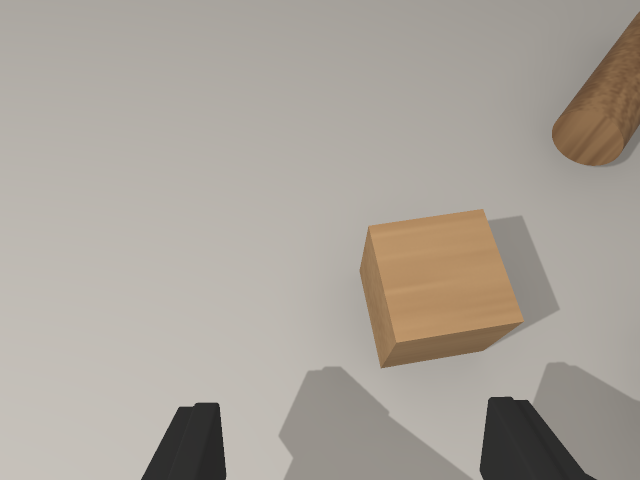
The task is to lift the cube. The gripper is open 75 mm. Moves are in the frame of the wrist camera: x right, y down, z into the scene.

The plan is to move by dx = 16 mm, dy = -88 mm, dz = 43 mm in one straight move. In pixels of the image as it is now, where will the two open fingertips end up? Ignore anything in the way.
(289, 160) and (486, 157)

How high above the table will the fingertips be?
46 mm

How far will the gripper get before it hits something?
About 37 mm

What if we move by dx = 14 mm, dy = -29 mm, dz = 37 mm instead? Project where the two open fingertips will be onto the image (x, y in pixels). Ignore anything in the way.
(282, 317) and (486, 313)

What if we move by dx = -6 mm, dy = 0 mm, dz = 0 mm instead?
(201, 440) and (461, 435)

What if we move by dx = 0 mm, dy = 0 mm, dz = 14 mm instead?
(232, 420) and (467, 416)

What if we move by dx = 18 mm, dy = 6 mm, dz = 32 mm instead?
(292, 419) and (501, 415)

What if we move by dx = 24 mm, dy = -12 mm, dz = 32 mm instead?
(308, 368) and (517, 364)
